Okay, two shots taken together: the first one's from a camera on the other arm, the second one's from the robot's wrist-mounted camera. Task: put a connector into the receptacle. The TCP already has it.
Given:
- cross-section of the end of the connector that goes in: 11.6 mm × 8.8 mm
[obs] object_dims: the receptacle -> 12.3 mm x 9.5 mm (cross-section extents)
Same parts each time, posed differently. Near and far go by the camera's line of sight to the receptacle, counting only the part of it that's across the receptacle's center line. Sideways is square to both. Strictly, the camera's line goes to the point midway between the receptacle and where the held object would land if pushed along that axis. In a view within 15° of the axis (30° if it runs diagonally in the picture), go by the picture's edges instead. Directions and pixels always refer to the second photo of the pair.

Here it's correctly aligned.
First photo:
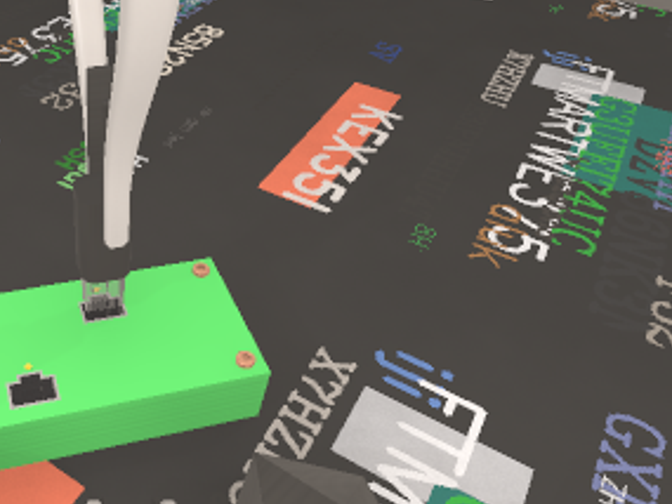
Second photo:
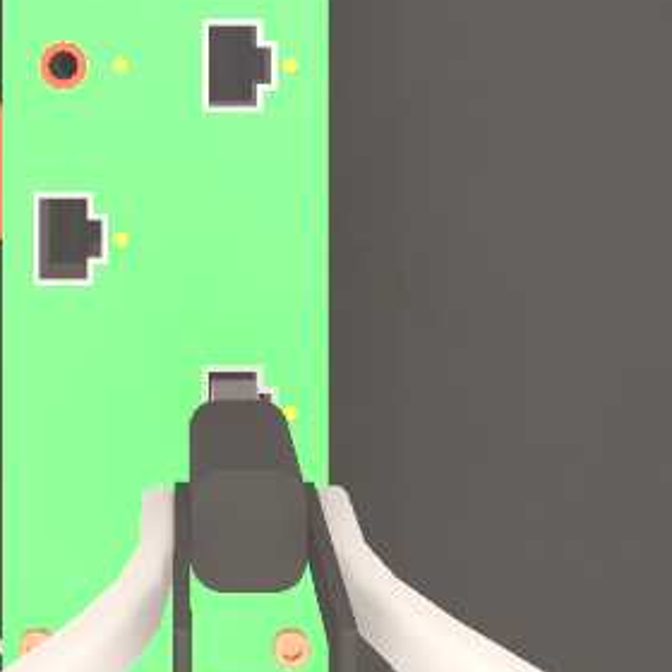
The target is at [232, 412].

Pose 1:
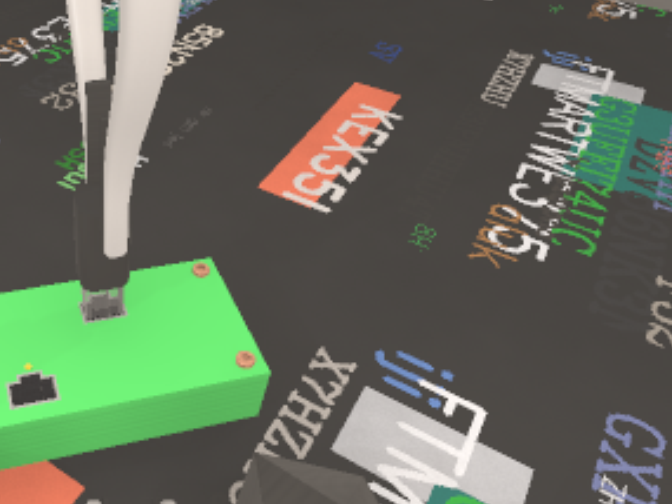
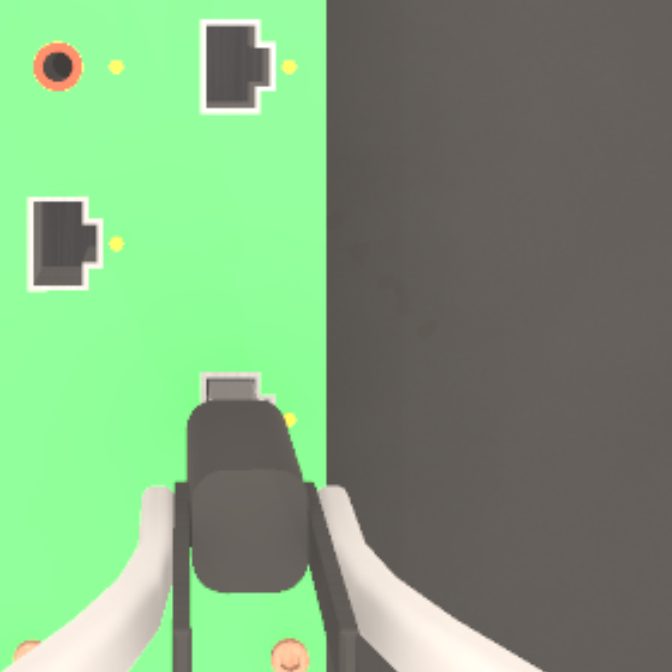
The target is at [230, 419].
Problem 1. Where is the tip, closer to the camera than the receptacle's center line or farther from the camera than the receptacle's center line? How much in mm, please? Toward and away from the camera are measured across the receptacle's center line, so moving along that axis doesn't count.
closer, 0.1 mm
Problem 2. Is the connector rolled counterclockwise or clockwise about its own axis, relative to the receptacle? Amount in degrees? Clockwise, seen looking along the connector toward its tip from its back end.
0 deg

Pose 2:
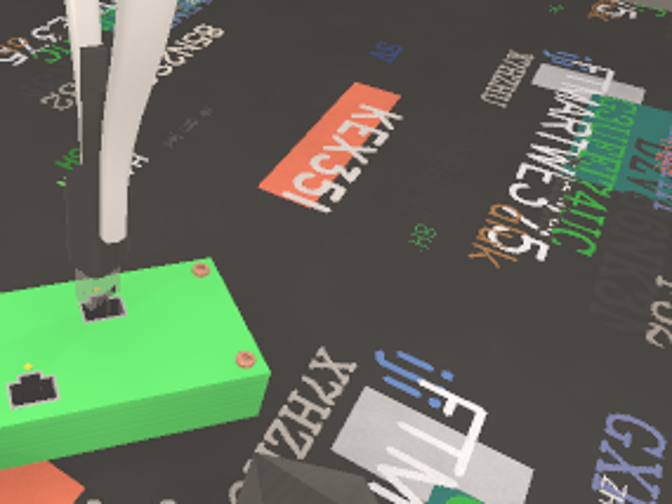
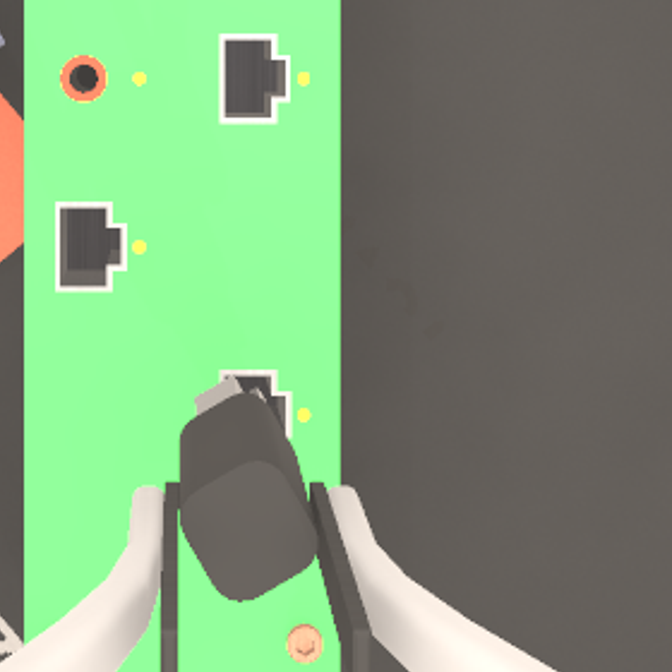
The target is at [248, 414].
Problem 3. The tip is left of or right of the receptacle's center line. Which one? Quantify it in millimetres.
left, 2.3 mm
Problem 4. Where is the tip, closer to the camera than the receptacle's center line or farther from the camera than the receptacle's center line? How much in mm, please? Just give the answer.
closer, 2.7 mm
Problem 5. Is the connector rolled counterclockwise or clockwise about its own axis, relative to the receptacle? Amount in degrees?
counterclockwise, 30 deg

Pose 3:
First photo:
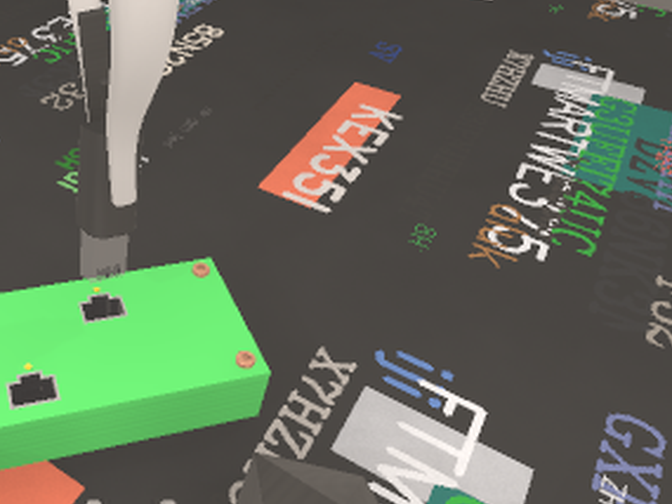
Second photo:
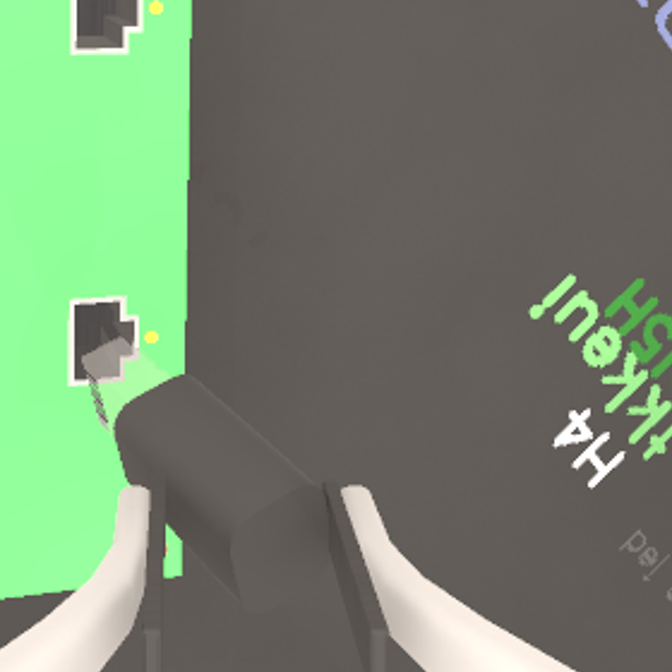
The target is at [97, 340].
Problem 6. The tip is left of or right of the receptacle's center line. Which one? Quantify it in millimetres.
left, 1.2 mm
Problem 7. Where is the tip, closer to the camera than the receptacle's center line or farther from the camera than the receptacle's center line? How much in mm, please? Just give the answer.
closer, 1.3 mm
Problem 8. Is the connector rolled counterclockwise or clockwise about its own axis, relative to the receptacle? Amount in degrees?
counterclockwise, 17 deg

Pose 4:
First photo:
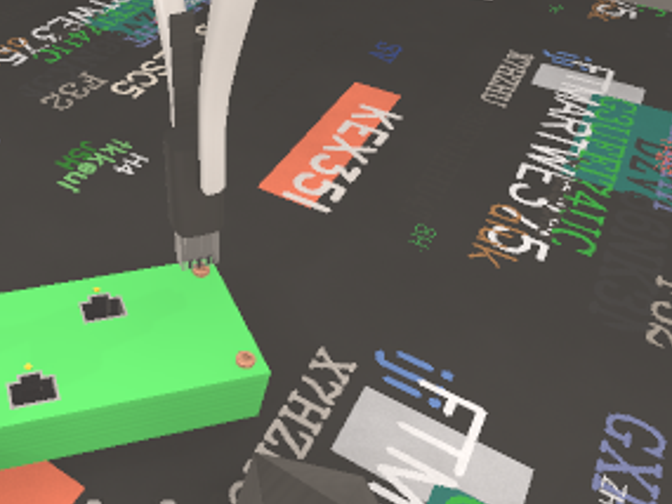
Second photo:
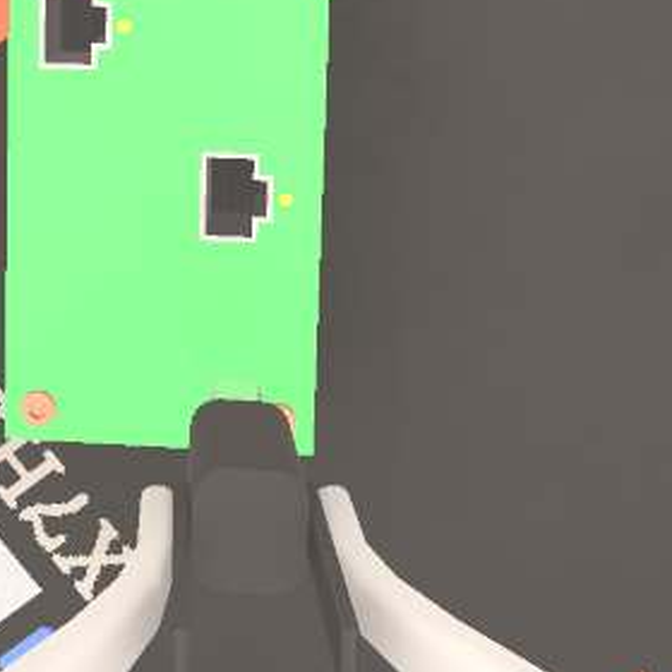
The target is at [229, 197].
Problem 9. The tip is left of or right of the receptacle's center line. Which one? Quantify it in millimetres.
right, 5.1 mm
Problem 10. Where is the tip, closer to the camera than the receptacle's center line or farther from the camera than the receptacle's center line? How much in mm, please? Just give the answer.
farther, 30.2 mm
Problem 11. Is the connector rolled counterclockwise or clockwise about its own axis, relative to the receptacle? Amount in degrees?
clockwise, 2 deg
